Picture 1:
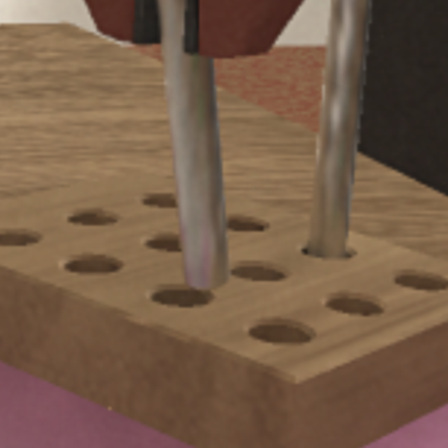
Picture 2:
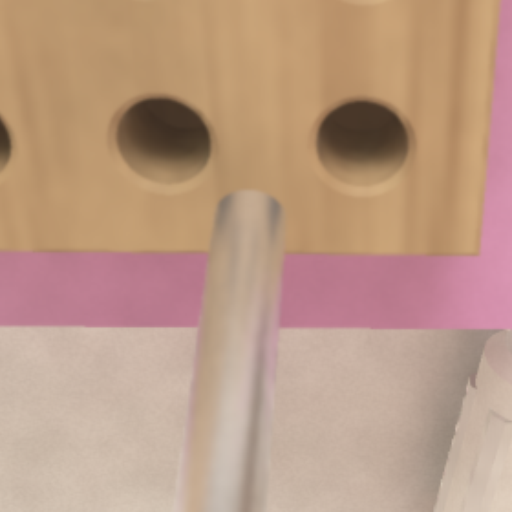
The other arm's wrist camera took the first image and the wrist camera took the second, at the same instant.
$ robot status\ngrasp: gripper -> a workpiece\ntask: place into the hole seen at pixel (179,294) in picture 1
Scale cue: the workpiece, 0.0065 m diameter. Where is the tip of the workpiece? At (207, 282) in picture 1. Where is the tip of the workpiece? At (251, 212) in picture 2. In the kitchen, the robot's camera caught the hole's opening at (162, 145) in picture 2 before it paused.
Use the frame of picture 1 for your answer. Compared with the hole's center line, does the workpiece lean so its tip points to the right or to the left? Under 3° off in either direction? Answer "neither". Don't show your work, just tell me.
right
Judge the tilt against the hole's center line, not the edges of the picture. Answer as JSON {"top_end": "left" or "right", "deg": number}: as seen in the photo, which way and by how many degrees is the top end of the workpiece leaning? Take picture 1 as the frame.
{"top_end": "left", "deg": 8}
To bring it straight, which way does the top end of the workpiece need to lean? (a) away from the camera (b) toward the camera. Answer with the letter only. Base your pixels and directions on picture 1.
a
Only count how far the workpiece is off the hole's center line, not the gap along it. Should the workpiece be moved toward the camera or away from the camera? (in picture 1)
away from the camera
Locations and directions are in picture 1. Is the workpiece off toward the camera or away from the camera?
toward the camera
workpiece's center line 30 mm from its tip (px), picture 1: (189, 78)
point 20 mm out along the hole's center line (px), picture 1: (188, 162)
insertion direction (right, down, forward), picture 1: [-0.04, 0.87, 0.49]
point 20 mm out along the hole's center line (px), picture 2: (121, 255)
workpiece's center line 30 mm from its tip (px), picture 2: (222, 489)
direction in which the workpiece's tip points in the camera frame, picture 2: [-0.03, -0.74, 0.68]
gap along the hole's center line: 5.2 mm
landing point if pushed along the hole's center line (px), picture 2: (255, 186)
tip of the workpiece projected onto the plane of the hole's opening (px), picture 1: (204, 316)
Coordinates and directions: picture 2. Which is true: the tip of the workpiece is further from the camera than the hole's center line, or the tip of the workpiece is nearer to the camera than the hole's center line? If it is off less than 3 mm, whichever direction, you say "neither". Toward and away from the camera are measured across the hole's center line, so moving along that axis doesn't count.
neither
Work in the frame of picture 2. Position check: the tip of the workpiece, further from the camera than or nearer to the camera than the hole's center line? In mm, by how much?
further, 1.4 mm
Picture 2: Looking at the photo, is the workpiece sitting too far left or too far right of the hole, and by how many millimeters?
Too far right, 9.2 mm
